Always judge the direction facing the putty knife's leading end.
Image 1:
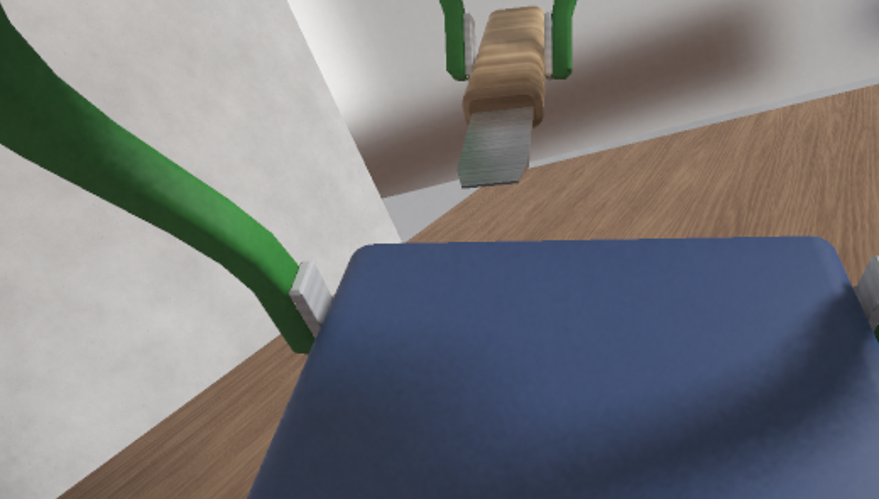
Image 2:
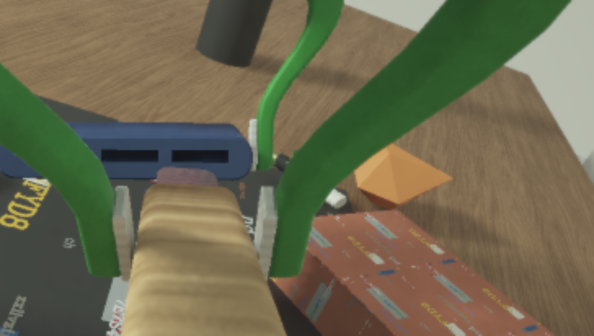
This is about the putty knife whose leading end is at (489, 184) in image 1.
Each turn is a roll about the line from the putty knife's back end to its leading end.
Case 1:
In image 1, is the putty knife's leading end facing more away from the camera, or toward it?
Toward
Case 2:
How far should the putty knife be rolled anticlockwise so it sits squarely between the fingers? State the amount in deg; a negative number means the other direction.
-4.6
